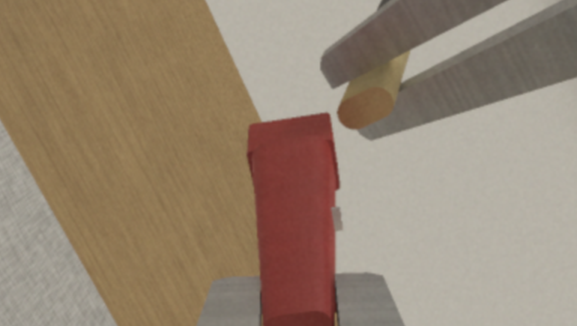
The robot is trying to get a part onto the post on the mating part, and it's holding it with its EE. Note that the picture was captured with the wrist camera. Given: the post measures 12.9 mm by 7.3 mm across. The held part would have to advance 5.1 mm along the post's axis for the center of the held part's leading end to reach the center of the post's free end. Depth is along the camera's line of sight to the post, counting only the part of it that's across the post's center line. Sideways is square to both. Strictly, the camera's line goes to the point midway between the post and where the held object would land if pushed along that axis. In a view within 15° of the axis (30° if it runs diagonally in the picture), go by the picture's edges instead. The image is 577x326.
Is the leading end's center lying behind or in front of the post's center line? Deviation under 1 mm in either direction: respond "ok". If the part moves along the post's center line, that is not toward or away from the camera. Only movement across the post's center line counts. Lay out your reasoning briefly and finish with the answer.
Leading end at [293, 142], post at [365, 108]
Gap along the axis ≈ 5.1 mm
Pushed straight on, it lands at [298, 131]
Its miss has a component of 48.2 px away from the viewer
Scale that way ≈ 4.17 px/mm
Offset = 48.2 / 4.17 = 11.6 mm
Final answer: behind

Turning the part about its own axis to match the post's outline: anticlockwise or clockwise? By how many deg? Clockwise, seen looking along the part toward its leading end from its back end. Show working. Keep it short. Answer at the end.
Across its leading end, its midline runs from [253, 148] to [333, 135]
Matched to the post, that would run from [259, 161] to [328, 121]
So it's rolled about 23° clockwise
Final answer: anticlockwise, 23°

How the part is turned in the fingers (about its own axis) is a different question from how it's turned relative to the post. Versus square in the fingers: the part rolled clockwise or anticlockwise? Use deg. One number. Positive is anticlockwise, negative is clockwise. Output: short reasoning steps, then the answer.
Across its leading end, its midline runs from [253, 148] to [333, 135]
Square in the fingers, that would run from [252, 143] to [334, 140]
So it's rolled about 8° anticlockwise
Final answer: 8

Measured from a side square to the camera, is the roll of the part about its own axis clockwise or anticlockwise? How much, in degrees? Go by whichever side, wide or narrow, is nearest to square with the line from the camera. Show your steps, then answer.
Across its leading end, its midline runs from [253, 148] to [333, 135]
Square to the camera, that would run from [252, 143] to [334, 140]
So it's rolled about 8° anticlockwise
Final answer: anticlockwise, 8°

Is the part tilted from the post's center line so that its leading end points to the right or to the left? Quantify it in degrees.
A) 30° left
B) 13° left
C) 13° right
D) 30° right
B
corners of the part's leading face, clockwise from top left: [247, 123], [329, 110], [337, 160], [258, 171]
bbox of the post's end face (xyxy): [336, 87, 393, 129]
